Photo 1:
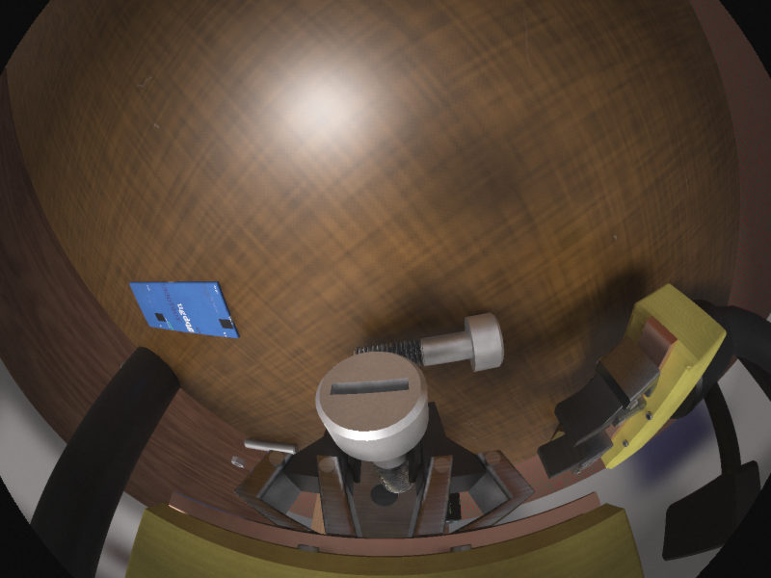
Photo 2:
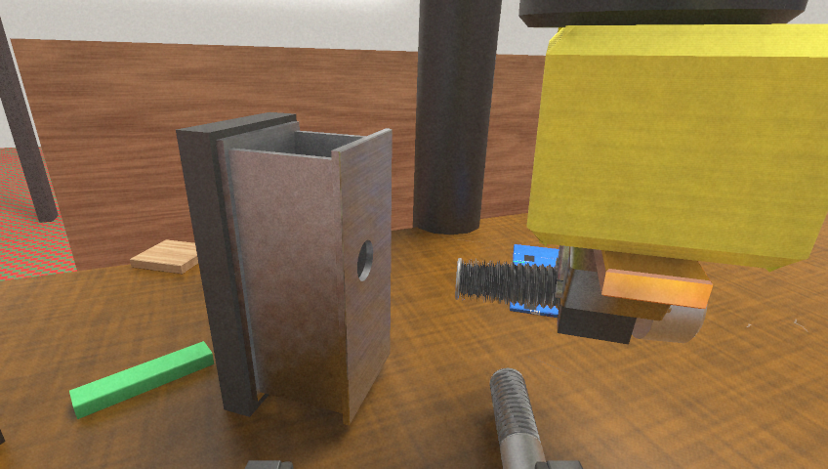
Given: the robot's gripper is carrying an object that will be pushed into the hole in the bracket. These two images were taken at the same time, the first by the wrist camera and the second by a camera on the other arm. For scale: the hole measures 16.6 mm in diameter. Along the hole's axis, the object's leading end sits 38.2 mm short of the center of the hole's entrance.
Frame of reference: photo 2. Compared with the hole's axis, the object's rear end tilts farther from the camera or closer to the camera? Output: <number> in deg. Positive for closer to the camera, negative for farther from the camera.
-8
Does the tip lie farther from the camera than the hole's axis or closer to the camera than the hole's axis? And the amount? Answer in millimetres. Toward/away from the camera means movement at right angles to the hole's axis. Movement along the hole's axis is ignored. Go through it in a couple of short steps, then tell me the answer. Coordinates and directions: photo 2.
Photo 2: tip at [456, 278], hole at [365, 260]
Photo 1: tip at [398, 479], hole at [384, 494]
Let g be the gap along the axis, d the offset away from photo 2's camera, and s the offset downward in photo 2
s ≈ 1.3 mm
In photo 2 it looks 33.5 mm out along the axis: 0.94 g + 0.35 d = 33.5
In photo 1 it looks 6.1 mm across the axis (right is positive): -0.89 d + 0.45 s = 6.1
Solving: g = 37.9 mm, d = -6.2 mm
Final answer: Closer, 6.2 mm
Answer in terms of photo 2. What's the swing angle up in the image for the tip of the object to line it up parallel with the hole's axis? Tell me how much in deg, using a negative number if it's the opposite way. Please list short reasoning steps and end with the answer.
Tip at [456, 278]
30 mm back along its center line: [541, 285]
If it were straight, that would be at [541, 292]
The difference has a component of 6.4 px up in the image
At about 2.86 px/mm, that's 6.4 / 2.86 = 2.2 mm
Its rear end leans asin(2.2 / 30) = 4° that way, so its tip points down in the image
Final answer: 4
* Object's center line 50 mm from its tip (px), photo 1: [383, 435]
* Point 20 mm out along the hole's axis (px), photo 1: [385, 485]
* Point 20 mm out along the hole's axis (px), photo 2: [413, 268]
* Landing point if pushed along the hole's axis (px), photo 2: [359, 262]
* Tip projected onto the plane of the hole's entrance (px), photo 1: [394, 497]
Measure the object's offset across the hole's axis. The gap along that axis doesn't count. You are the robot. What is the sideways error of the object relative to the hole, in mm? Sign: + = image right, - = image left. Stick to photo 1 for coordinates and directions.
+6.0 mm
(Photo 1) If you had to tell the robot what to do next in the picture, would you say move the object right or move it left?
I'd say move it left.
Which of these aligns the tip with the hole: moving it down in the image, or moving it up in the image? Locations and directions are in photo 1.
Up
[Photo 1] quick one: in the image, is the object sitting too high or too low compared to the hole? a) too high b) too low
b
